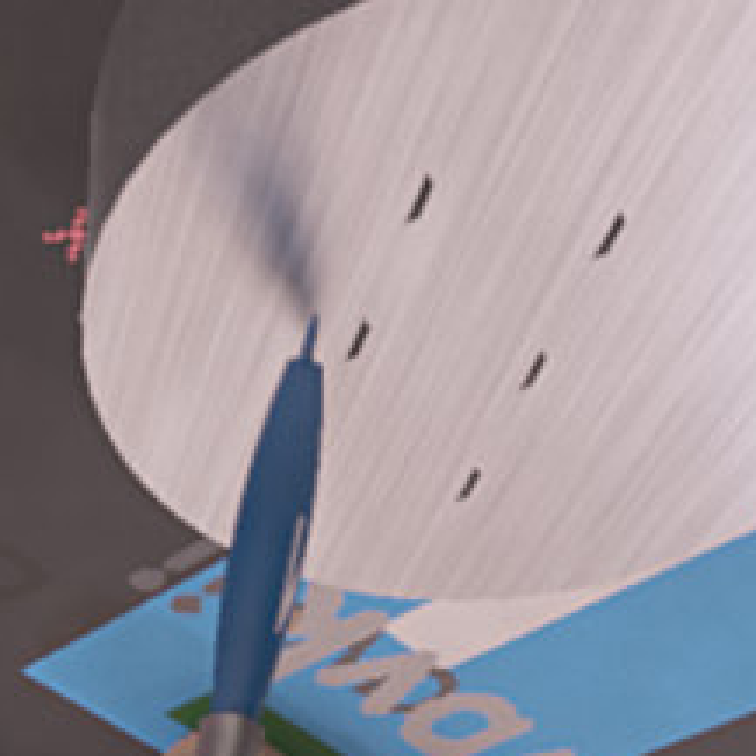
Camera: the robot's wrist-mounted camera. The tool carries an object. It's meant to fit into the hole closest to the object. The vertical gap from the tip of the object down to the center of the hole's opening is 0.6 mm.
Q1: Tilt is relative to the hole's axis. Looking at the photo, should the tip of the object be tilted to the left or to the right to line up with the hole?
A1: To the left.
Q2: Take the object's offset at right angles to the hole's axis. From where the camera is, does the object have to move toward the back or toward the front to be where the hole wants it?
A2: back
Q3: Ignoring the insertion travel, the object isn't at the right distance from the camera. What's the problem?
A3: It's too close to the camera.
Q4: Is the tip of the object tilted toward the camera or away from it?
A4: toward
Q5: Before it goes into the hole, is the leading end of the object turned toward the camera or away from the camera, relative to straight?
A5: toward
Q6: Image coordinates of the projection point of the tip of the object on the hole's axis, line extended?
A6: [359, 346]
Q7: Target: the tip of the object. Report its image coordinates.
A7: [313, 322]
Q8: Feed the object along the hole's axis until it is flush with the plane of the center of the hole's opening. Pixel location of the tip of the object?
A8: [312, 317]
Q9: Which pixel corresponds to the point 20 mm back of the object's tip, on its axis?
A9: [270, 537]
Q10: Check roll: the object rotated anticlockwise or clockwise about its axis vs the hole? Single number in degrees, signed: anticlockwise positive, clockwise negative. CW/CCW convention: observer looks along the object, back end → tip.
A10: 1
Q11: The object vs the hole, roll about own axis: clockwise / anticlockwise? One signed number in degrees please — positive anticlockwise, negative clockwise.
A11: 1
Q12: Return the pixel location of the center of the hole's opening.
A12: [359, 341]
